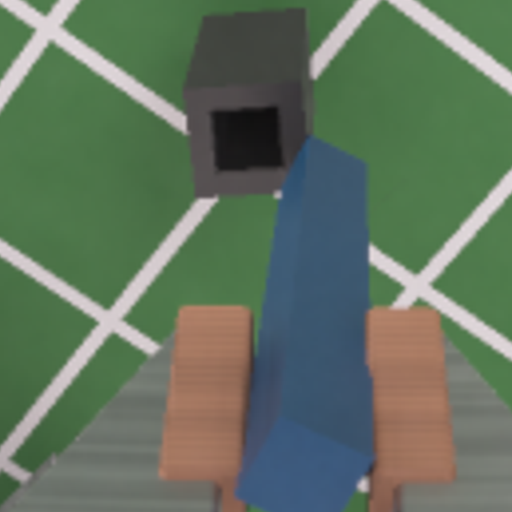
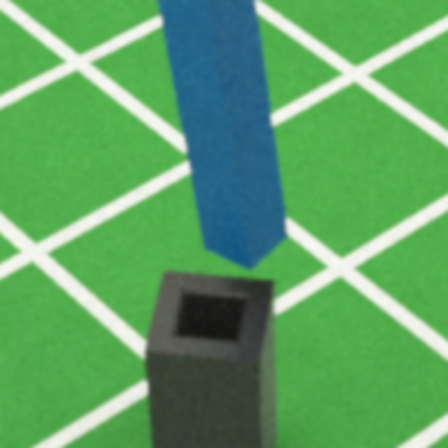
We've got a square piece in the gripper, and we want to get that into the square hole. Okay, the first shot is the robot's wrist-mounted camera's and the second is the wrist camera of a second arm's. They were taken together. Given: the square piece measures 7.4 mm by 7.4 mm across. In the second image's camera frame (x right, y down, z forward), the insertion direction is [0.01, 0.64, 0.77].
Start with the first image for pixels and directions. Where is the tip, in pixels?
(323, 174)
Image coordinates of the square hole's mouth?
(247, 140)
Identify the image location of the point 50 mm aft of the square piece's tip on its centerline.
(312, 346)
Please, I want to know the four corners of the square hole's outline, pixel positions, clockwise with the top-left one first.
(212, 112), (277, 108), (282, 168), (218, 172)
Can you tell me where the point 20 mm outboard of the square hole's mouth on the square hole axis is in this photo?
(237, 210)
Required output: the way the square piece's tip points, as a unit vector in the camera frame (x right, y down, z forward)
[0.02, -0.28, 0.96]
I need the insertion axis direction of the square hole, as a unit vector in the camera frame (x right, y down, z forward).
[0.01, -0.38, 0.93]
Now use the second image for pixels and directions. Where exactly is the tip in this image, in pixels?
(246, 242)
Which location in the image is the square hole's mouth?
(210, 314)
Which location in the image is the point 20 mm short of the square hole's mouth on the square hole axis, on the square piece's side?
(205, 189)
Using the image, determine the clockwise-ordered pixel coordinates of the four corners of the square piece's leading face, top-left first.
(204, 248), (242, 214), (288, 235), (250, 271)
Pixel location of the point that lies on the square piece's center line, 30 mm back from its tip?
(213, 40)
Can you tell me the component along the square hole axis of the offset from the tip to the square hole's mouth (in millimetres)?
4 mm
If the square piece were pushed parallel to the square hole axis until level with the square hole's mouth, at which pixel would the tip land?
(246, 267)
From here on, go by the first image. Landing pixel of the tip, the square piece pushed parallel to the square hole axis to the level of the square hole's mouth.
(323, 160)
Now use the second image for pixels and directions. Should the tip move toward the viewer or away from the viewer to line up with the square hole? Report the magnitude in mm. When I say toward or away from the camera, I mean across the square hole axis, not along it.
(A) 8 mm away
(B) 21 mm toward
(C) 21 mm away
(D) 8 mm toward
D
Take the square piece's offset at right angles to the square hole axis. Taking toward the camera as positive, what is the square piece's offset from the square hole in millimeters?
-8 mm
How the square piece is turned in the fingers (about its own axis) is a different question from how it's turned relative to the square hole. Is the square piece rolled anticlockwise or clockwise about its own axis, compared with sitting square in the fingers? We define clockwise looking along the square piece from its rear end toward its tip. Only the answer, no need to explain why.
clockwise
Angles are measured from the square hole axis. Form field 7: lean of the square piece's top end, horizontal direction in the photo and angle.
Left, 6.1°
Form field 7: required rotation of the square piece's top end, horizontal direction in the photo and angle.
Right, 6.1°
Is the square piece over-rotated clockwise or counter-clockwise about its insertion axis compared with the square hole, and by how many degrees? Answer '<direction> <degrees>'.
clockwise 31.4
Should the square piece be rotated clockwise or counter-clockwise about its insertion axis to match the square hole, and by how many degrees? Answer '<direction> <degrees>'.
counter-clockwise 31.4
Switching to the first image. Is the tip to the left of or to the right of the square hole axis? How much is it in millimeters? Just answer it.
right, 9 mm
